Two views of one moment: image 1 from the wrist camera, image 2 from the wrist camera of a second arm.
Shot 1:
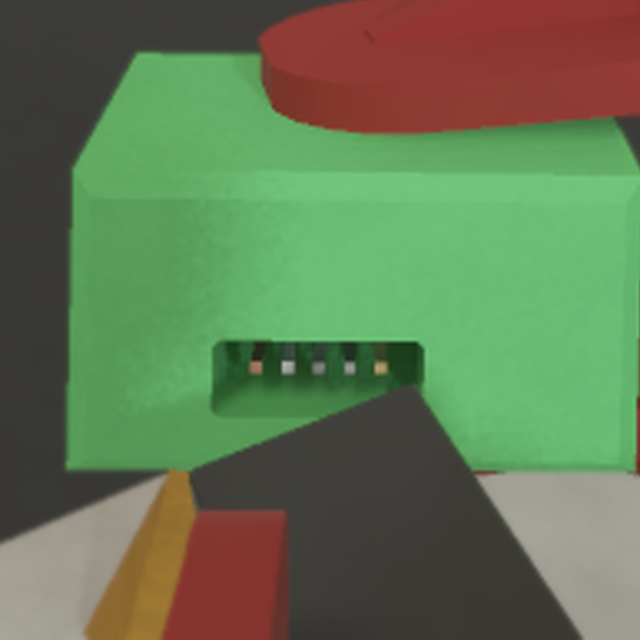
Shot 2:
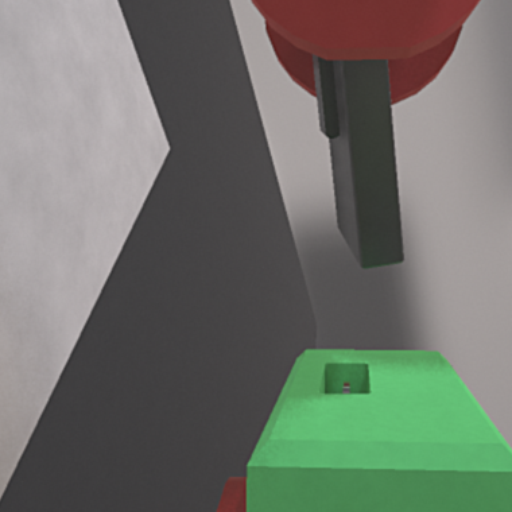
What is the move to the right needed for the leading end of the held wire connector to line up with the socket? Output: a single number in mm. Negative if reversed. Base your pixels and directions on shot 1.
0.2
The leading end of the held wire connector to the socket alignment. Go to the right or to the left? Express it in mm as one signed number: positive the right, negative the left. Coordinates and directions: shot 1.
0.2
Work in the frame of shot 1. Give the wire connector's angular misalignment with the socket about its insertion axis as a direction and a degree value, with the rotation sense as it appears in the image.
anticlockwise 11 deg
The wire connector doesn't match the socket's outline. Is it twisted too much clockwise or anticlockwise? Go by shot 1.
anticlockwise
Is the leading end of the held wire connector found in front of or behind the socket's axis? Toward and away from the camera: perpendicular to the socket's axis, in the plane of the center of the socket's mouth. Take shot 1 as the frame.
In front
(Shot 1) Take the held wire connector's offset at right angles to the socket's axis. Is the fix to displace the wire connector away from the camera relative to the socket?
Yes
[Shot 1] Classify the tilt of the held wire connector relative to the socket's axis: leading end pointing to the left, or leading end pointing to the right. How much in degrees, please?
Left, 20°
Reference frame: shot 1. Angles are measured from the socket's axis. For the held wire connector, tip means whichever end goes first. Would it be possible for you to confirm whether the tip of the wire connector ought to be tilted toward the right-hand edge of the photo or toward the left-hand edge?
It ought to be tilted toward the right-hand edge.
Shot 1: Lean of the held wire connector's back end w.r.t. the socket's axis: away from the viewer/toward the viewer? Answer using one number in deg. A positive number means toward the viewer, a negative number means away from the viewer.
-4
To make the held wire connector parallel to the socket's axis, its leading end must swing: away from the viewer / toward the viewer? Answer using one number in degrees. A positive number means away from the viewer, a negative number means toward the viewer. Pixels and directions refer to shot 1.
4
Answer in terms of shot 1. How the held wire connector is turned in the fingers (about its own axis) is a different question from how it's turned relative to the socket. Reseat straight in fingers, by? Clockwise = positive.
+10°
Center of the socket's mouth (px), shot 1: (317, 379)
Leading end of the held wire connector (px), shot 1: (309, 458)
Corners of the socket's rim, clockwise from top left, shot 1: (212, 340), (424, 342), (422, 418), (210, 417)
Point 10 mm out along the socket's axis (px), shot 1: (312, 469)
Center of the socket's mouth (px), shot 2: (345, 376)
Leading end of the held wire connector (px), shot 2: (368, 244)
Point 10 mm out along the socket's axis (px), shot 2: (344, 277)
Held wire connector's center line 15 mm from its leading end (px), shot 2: (355, 107)
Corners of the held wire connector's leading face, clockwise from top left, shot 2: (337, 228), (374, 222), (405, 263), (361, 270)
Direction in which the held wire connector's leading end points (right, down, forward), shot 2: [0.10, 0.98, 0.15]
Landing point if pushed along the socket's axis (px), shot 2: (370, 377)
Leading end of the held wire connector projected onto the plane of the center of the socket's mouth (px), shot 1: (317, 339)
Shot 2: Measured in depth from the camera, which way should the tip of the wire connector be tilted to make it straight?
Toward the camera
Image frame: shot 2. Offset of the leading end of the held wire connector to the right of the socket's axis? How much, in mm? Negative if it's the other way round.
2.6
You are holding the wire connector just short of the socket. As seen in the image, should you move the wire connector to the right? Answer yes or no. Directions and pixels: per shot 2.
No
